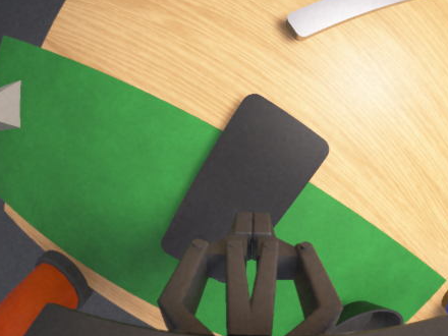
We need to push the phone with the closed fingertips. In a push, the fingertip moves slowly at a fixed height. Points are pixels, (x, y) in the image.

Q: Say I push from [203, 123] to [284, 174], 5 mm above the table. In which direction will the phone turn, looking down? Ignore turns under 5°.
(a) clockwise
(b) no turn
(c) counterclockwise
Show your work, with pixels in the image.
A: In the image, it goes mostly right.
The center of mass is at [237, 200].
The push's line passes above the center of mass.
Pushing right, above the center of mass, turns it clockwise.
Answer: a
